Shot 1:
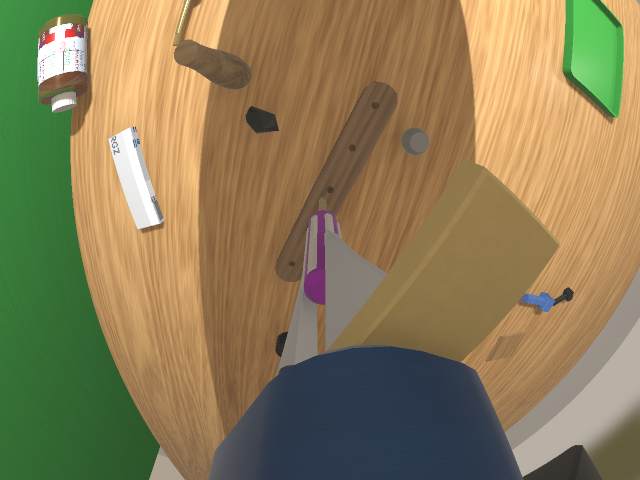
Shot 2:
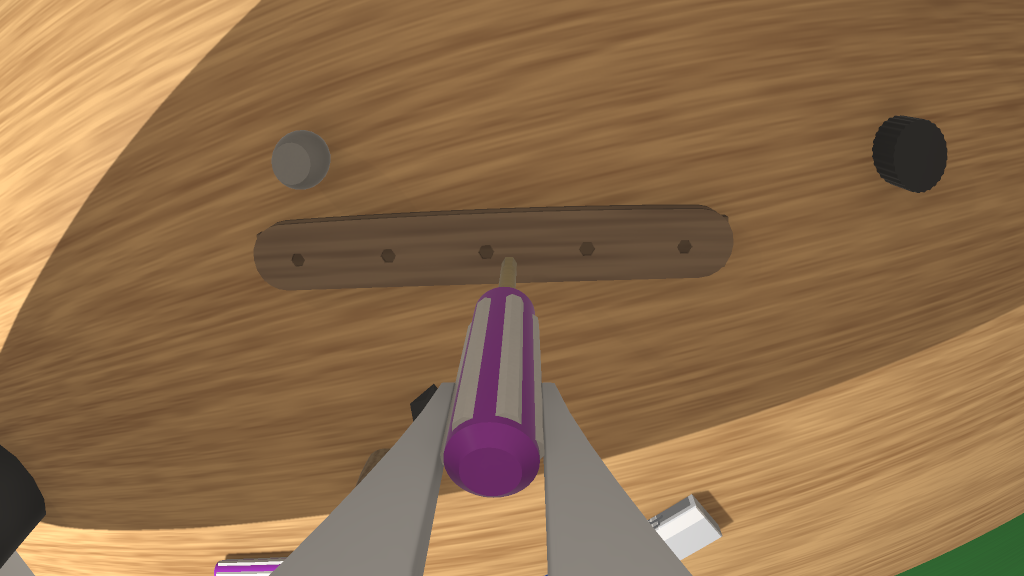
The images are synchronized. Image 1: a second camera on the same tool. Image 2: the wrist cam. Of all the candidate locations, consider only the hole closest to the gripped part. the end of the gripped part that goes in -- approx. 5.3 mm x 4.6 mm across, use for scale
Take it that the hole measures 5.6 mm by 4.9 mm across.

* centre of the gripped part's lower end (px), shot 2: (509, 263)
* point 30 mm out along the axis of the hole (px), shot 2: (479, 280)
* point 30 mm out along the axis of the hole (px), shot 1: (331, 201)
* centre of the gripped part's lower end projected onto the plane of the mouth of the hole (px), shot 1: (322, 198)
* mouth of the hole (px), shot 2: (486, 252)
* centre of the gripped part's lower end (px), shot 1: (322, 200)
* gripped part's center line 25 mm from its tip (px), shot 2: (507, 288)
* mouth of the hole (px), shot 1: (330, 189)
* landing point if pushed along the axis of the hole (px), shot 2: (509, 258)
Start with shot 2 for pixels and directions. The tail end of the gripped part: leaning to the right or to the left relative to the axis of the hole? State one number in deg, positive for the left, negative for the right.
0
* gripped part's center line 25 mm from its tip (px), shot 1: (322, 211)
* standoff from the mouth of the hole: 5.7 mm
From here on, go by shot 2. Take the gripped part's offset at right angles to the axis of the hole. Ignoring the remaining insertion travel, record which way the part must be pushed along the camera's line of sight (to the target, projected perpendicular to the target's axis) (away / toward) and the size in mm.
Toward, 0.7 mm
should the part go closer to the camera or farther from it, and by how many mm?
closer to the camera, 0.7 mm
